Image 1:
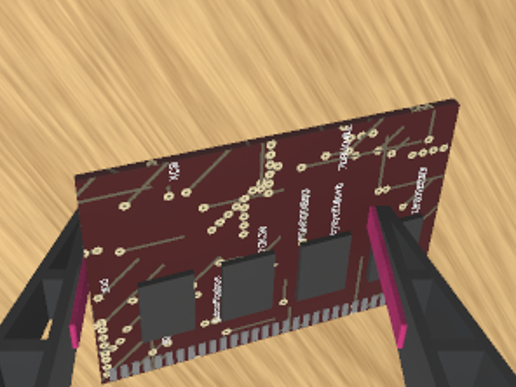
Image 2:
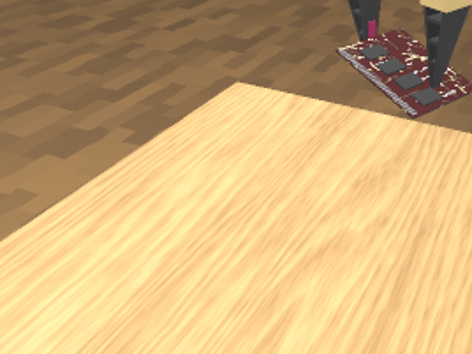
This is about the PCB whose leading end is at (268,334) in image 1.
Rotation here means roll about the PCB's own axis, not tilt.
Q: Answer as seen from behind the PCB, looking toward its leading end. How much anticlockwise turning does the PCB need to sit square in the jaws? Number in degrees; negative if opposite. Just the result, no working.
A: -16

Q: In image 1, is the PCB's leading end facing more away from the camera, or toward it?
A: away
